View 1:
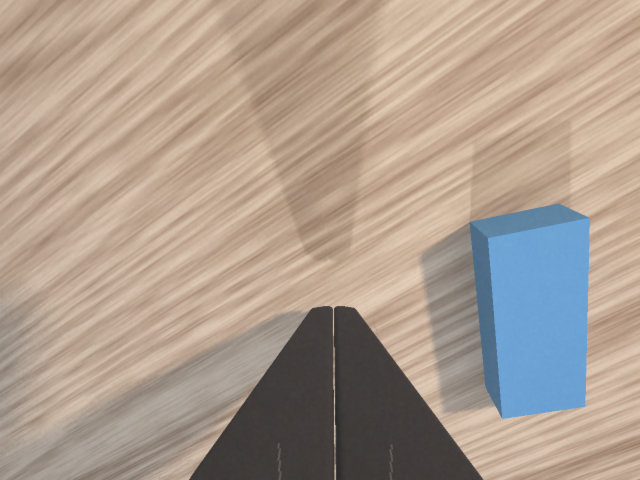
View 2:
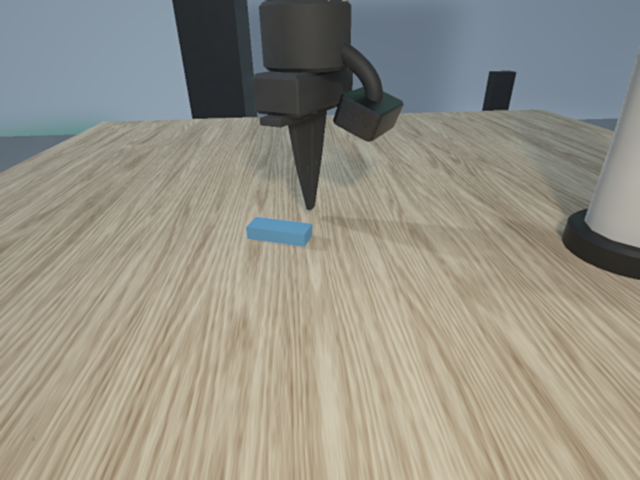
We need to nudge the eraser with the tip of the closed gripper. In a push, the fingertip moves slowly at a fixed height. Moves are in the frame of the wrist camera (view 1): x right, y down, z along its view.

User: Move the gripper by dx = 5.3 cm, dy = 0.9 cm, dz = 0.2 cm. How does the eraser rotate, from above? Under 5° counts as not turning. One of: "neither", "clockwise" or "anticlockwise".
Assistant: anticlockwise

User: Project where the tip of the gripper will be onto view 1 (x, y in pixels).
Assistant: [537, 344]

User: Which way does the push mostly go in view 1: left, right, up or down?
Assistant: right
